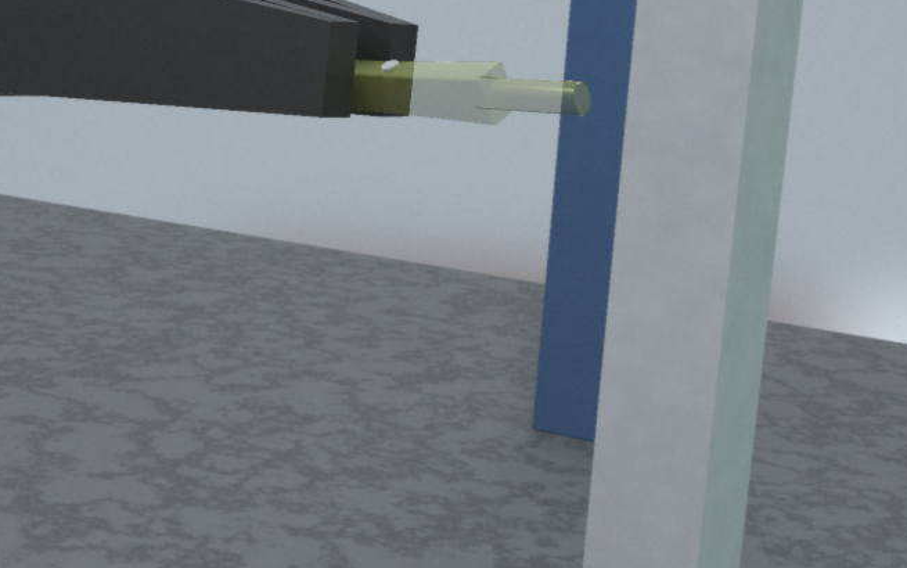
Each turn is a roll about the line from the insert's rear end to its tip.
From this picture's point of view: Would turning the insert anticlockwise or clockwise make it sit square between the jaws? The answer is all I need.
clockwise
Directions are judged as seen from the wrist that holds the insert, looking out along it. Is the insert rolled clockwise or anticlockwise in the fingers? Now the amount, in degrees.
30° clockwise
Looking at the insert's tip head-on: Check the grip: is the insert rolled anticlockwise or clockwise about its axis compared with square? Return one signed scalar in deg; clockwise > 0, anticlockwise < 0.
-30
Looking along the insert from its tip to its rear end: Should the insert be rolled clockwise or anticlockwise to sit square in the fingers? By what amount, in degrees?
30° clockwise
